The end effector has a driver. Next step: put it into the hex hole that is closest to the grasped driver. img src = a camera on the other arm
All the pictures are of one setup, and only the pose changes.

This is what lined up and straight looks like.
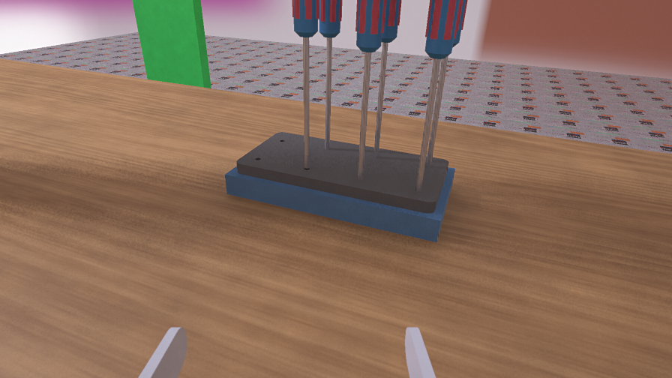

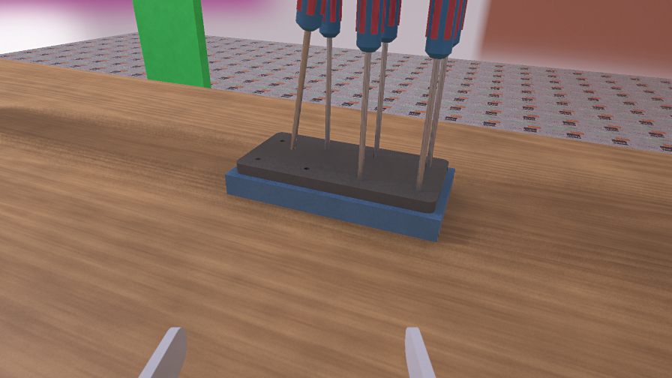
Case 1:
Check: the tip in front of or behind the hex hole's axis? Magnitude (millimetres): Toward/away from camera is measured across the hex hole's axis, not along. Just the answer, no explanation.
behind, 3.2 mm

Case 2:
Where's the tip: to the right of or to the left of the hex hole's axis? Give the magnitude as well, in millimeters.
left, 9.2 mm

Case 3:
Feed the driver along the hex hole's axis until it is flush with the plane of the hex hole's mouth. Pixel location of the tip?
[293, 166]

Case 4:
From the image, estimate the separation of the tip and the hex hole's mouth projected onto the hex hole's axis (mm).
13.1 mm

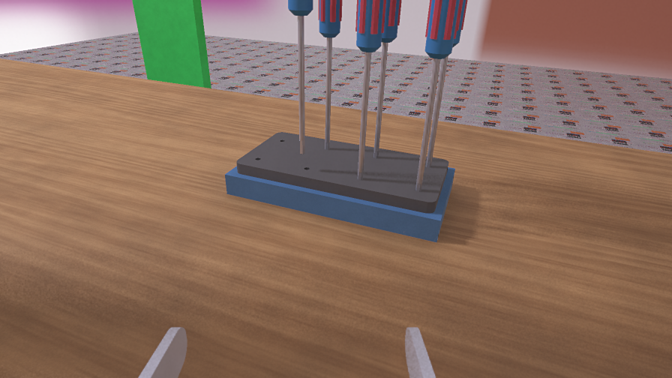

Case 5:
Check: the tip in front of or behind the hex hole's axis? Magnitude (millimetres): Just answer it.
in front, 1.6 mm

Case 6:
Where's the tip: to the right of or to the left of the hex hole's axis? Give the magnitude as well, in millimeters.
left, 2.9 mm

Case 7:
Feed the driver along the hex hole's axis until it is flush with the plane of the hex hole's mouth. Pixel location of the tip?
[302, 169]

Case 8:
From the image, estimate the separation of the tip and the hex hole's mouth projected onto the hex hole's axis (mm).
12.0 mm

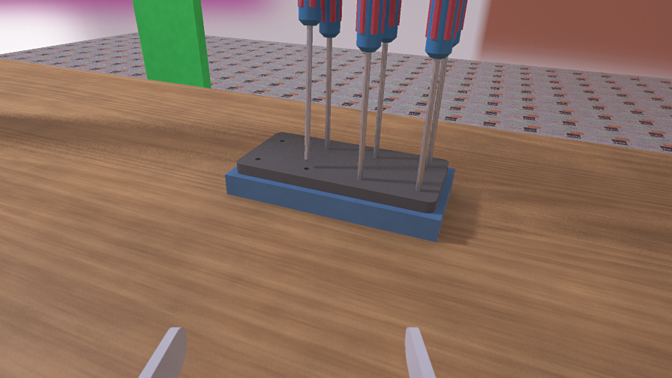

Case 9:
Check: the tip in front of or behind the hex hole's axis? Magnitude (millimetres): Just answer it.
behind, 2.8 mm

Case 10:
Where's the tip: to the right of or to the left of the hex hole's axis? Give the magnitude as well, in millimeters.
right, 0.1 mm

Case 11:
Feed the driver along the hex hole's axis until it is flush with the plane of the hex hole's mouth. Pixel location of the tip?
[307, 166]

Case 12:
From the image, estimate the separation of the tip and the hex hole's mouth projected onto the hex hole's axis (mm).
5.6 mm
